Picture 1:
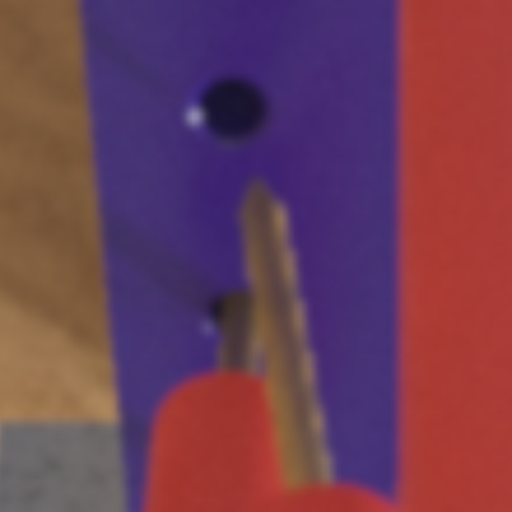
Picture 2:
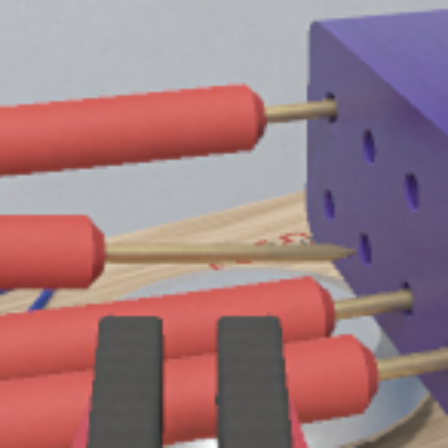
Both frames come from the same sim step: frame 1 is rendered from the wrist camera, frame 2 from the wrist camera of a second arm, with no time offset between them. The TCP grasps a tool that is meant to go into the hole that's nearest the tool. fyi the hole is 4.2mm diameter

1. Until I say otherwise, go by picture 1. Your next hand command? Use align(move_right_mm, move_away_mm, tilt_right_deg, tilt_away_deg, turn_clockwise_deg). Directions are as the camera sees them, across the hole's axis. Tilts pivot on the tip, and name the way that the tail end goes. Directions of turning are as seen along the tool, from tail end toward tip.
align(-1.8, -3.0, -7, 1, 0)
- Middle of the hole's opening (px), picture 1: (231,111)
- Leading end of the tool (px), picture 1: (255,179)
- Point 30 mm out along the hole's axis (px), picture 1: (203,407)
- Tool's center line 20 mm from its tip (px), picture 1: (288,371)
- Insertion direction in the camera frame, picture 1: [-0.04, -0.69, 0.73]
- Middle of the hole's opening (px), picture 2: (364,249)
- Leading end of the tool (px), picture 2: (356,252)
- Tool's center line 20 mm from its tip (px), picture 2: (211,253)
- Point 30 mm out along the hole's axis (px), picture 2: (148,277)
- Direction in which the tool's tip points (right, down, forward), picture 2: [0.97, 0.04, 0.26]
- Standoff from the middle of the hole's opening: 2.5 mm
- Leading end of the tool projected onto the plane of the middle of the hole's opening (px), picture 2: (373,249)
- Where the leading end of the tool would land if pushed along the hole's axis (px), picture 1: (257,158)

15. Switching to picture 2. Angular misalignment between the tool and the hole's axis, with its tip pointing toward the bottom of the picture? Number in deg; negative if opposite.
7

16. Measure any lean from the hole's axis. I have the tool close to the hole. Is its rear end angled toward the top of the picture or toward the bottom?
Top
